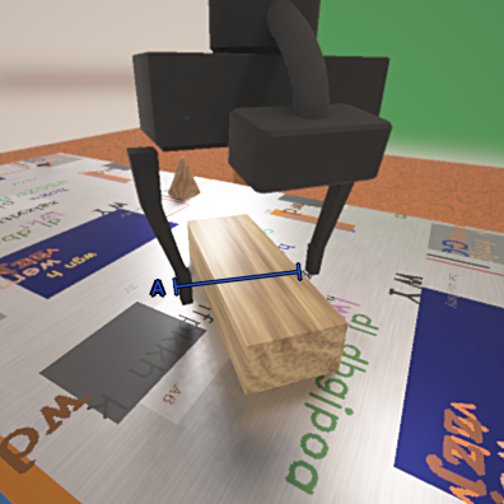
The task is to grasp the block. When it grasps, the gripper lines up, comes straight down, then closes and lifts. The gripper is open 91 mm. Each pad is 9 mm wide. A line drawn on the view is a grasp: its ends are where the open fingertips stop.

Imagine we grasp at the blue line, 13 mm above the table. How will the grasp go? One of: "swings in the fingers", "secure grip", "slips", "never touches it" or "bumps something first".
secure grip
